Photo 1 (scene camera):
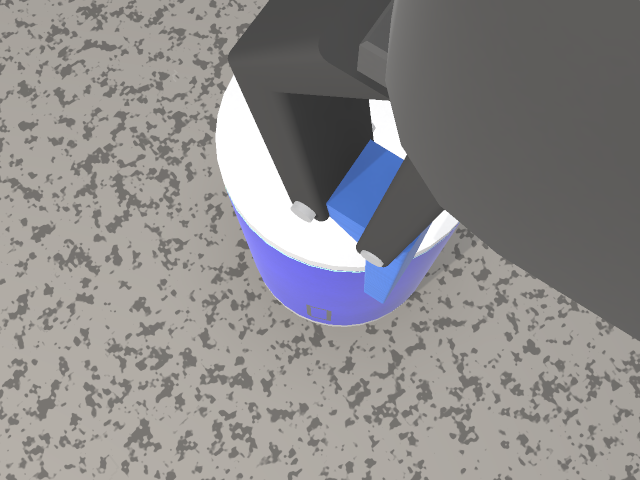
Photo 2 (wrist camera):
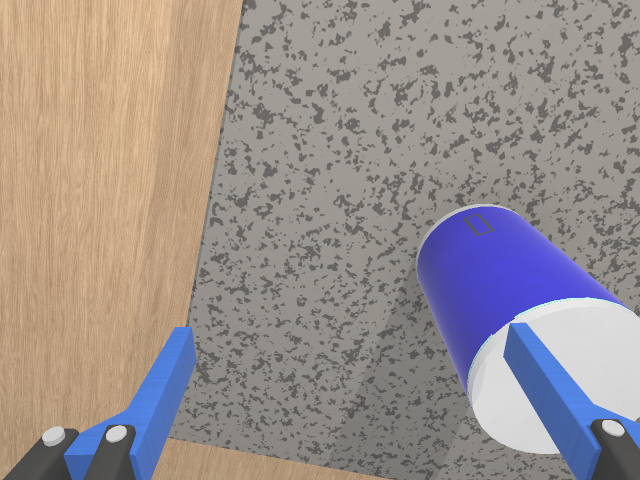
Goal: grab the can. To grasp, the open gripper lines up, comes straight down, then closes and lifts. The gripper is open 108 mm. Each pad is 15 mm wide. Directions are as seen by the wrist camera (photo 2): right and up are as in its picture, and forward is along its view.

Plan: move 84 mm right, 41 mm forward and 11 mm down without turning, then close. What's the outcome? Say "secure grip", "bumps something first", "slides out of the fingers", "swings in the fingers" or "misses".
secure grip

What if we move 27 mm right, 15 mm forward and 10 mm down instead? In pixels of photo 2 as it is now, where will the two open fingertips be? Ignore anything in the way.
(277, 362) and (561, 358)

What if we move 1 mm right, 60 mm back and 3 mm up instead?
(117, 399) and (632, 393)
